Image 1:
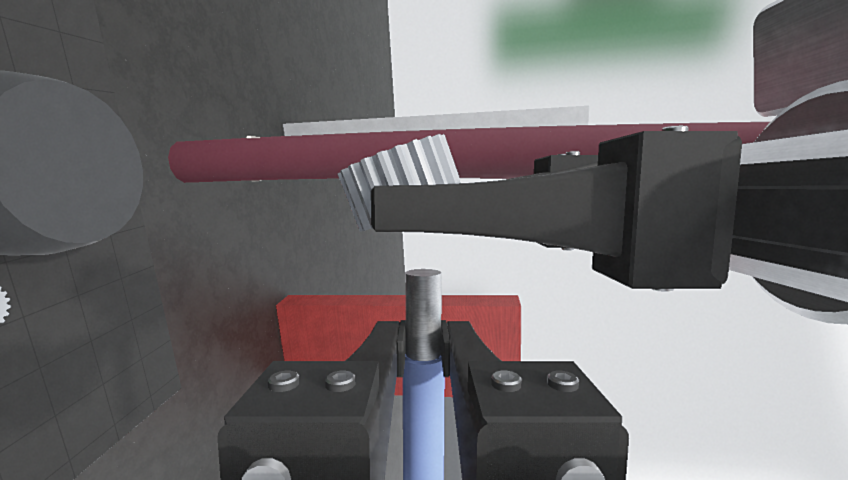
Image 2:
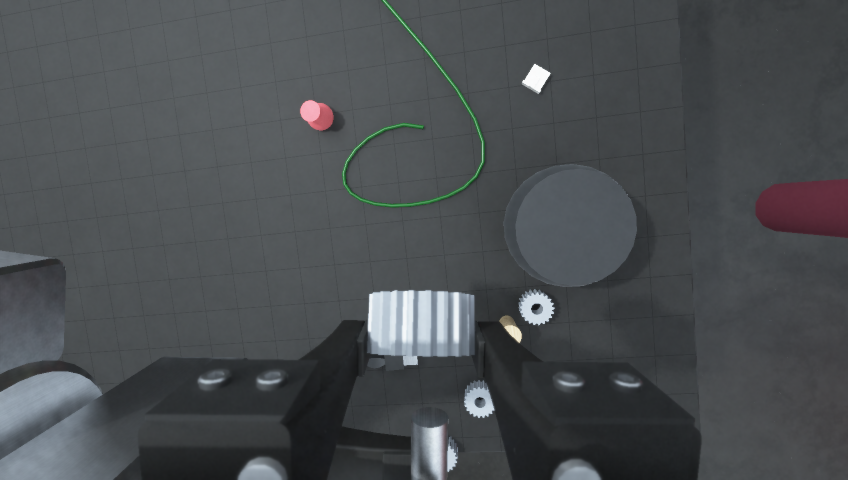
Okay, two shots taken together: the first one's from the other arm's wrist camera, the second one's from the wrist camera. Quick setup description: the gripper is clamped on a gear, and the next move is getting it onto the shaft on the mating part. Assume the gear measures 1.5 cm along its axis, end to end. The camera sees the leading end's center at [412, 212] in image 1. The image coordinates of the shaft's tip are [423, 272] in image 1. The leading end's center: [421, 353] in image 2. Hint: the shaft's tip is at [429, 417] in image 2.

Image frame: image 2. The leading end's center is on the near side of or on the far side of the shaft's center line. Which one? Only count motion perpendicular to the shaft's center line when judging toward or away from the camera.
Far side
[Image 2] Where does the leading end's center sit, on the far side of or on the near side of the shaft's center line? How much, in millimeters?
2.9 mm to the far side
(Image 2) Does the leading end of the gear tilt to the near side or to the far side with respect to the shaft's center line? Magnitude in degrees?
20° to the near side
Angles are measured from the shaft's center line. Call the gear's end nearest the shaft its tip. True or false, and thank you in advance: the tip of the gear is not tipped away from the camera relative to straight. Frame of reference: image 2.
True
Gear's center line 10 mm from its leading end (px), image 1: [398, 175]
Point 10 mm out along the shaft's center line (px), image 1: [423, 235]
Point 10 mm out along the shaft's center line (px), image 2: [430, 381]
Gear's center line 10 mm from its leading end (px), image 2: [421, 315]
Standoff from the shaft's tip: 16.4 mm
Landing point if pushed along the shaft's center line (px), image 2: [420, 410]
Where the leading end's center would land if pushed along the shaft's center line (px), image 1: [412, 274]
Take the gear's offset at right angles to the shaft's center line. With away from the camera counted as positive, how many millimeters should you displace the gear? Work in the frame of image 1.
2.4 mm
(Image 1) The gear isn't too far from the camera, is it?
No, it isn't.
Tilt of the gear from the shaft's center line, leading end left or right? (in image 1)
Right
